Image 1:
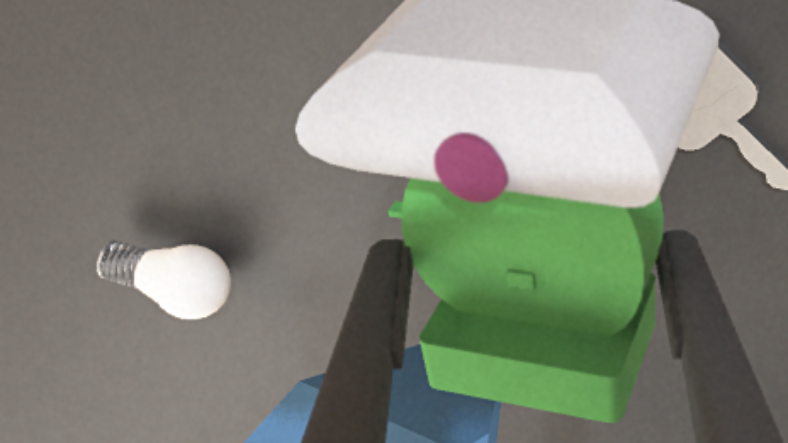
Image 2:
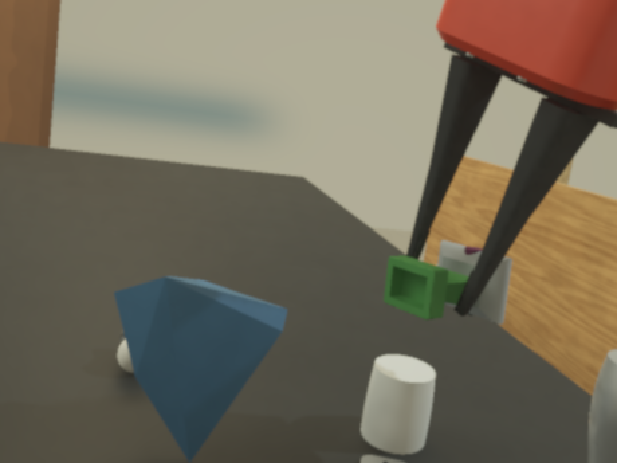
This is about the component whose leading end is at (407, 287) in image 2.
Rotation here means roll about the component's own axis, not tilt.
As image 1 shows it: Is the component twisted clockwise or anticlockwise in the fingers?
Clockwise
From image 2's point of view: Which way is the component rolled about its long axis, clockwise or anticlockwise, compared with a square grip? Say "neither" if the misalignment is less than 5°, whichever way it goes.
Anticlockwise
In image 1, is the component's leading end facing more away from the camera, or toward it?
Away
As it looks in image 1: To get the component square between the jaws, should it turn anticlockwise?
Yes
